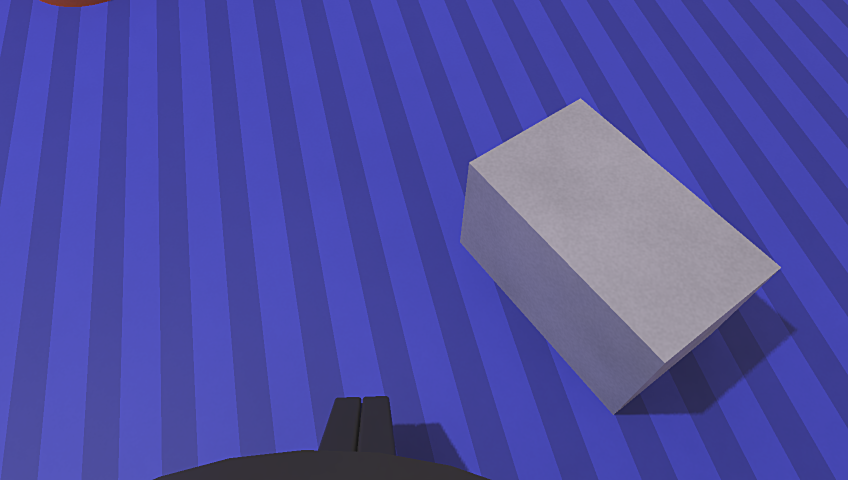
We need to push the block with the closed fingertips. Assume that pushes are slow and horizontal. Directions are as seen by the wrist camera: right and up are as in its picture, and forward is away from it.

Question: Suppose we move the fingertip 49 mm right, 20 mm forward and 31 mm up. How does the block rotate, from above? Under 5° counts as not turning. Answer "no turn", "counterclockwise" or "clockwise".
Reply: no turn
